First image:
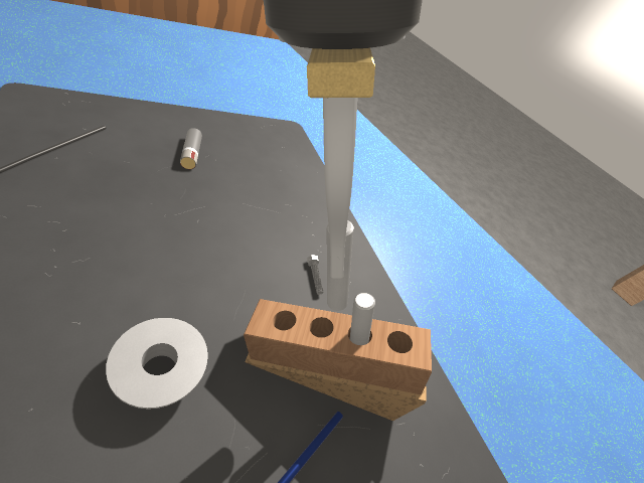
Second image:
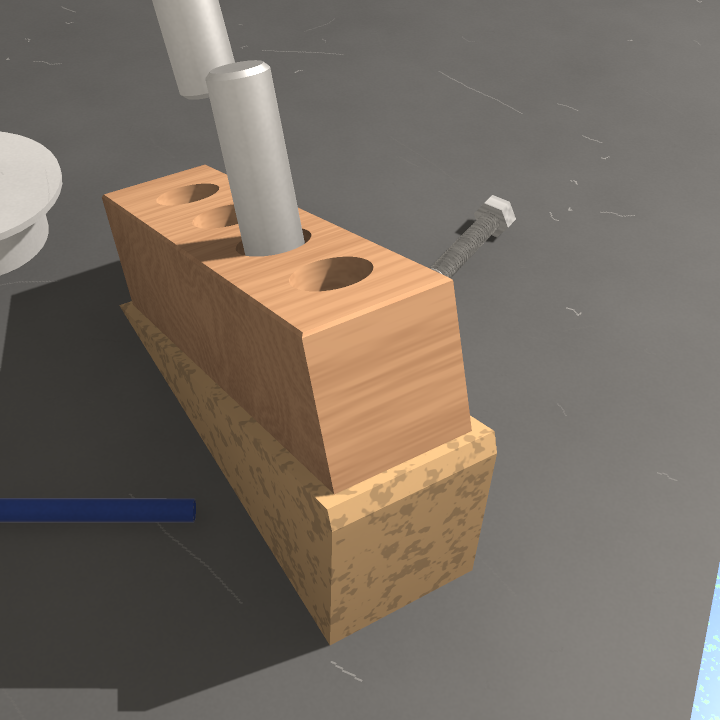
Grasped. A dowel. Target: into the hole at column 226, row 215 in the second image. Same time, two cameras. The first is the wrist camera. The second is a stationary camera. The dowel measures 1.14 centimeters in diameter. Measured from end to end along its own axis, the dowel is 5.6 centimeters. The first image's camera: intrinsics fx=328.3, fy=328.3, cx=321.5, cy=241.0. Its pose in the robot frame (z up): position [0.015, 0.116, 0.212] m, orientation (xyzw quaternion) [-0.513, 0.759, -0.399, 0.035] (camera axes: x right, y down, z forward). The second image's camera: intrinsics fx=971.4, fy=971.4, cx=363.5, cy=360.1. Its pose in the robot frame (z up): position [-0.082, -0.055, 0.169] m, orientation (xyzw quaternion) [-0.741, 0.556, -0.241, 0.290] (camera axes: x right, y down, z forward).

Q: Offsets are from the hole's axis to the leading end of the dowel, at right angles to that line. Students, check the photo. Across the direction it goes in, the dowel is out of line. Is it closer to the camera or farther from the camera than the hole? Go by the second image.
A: Closer
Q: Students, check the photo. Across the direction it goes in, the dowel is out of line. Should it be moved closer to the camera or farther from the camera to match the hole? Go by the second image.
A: Farther
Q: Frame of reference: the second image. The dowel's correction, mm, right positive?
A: -2 mm
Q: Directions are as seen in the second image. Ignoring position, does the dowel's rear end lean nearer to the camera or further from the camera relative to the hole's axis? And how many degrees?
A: 1 degree nearer
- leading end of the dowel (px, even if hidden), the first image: (337, 302)
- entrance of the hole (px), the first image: (321, 327)
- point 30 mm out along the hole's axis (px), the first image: (321, 295)
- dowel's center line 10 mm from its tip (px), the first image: (337, 291)
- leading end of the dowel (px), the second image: (211, 91)
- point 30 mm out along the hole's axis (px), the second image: (192, 69)
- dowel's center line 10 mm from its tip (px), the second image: (195, 37)
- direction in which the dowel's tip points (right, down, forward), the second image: [0.20, 0.86, 0.47]
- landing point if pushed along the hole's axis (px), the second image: (241, 225)
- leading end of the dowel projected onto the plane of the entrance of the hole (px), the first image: (336, 330)
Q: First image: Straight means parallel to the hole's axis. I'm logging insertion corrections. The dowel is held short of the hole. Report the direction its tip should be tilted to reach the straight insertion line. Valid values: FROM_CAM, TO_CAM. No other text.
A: TO_CAM
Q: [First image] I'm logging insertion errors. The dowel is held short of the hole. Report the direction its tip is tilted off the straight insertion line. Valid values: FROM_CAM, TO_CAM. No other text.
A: FROM_CAM
